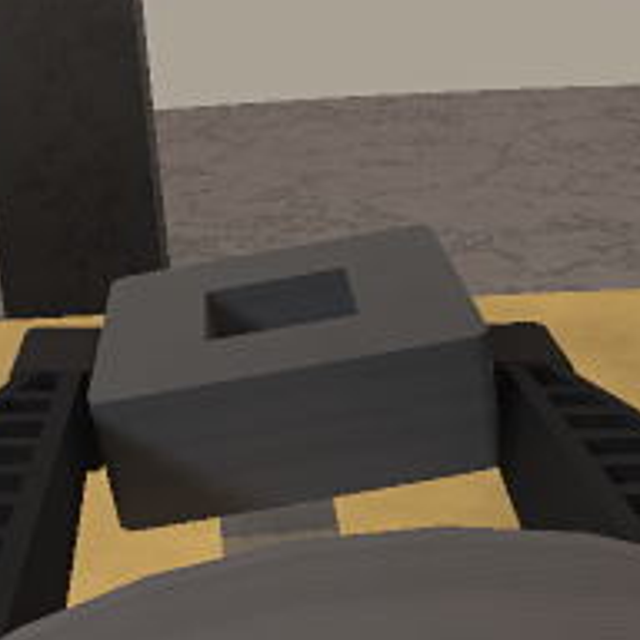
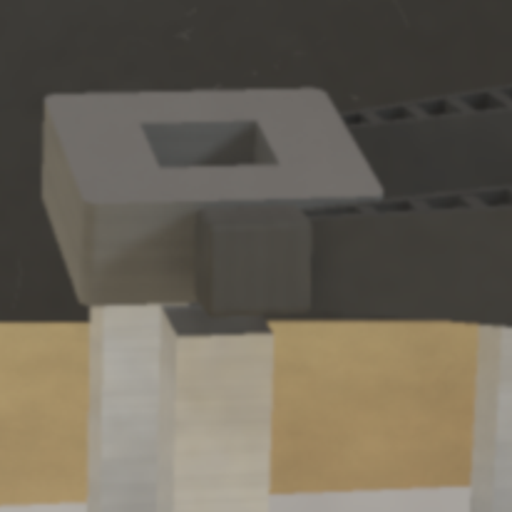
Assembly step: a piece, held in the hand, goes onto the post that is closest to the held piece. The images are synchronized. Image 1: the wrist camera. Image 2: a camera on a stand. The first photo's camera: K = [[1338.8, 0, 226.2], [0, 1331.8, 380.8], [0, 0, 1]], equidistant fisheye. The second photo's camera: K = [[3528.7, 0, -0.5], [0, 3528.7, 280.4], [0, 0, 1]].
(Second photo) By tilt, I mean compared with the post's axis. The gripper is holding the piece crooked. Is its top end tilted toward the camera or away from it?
toward

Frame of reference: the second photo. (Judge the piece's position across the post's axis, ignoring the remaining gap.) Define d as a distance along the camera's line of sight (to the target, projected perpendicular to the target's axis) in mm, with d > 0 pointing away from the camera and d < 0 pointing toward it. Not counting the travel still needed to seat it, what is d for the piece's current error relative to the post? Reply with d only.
3.3

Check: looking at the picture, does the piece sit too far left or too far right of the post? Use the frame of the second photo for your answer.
Too far left

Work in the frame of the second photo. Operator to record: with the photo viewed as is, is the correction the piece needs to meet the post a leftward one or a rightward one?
Rightward
